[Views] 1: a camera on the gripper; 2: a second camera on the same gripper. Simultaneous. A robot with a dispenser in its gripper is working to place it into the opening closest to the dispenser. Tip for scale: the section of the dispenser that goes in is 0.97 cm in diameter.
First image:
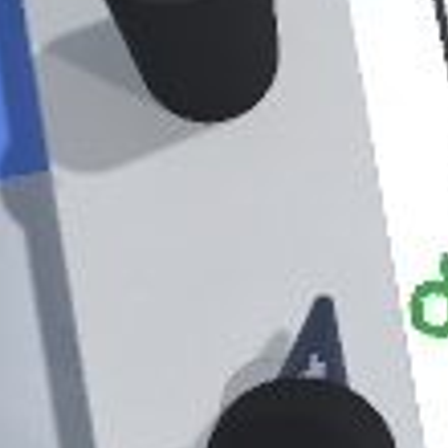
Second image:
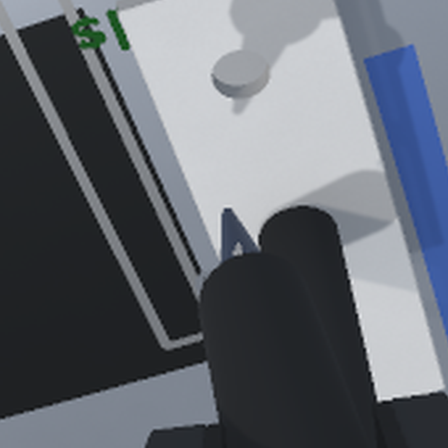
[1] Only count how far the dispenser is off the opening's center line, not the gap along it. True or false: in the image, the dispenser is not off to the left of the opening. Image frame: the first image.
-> True
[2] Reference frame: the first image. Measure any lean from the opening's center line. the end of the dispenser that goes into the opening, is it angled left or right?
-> right
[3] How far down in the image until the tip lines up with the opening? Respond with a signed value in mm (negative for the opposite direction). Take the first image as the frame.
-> +9.9
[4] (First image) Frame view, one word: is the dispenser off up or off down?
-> up
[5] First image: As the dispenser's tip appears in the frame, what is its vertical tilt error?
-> Tip tilted up
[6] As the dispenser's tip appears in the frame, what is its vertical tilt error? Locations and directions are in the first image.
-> Tip tilted up
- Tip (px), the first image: (323, 303)
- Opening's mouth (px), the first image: (268, 406)
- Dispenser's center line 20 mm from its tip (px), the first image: (314, 374)
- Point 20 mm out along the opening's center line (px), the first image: (264, 404)
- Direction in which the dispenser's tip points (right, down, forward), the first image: [0.07, -0.32, 0.95]
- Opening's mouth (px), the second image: (241, 74)
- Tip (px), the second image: (227, 213)
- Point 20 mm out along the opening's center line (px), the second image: (253, 143)
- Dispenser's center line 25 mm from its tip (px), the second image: (242, 264)
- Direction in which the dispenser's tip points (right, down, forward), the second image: [-0.06, -0.31, 0.95]
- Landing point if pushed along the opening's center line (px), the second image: (214, 124)
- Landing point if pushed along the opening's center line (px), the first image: (322, 316)
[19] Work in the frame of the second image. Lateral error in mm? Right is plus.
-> -6.1 mm
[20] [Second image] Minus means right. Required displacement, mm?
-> -6.1 mm
